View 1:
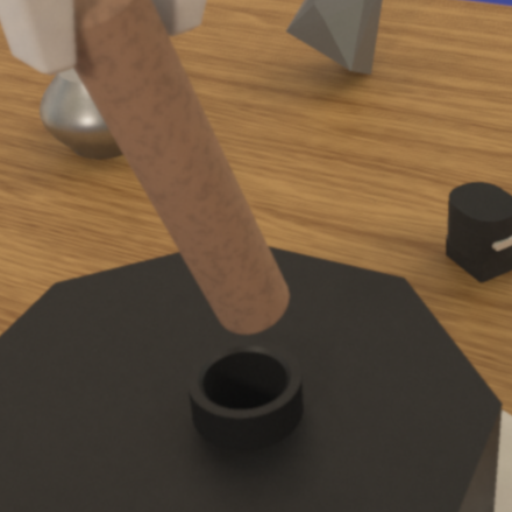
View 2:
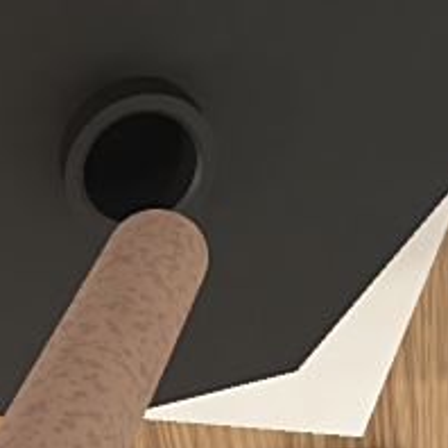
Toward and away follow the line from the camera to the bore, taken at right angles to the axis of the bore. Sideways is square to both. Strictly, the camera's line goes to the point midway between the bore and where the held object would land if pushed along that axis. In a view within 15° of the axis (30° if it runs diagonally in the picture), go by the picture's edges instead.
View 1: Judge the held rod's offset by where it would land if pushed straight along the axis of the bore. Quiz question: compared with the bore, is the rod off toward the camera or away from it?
Toward it

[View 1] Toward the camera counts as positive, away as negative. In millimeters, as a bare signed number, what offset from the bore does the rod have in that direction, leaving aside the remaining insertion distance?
4

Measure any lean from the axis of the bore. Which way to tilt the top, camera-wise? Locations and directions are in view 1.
Away from the camera.

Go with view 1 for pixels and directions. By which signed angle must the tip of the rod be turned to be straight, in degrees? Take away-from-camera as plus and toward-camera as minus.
-15°

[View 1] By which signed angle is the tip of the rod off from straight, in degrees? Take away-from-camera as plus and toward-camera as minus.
+15°

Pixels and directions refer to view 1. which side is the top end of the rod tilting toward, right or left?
left

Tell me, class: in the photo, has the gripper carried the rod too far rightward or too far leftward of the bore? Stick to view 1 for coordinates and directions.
It has carried it too far rightward.

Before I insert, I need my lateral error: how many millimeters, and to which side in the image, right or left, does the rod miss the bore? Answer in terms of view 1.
4 mm, right
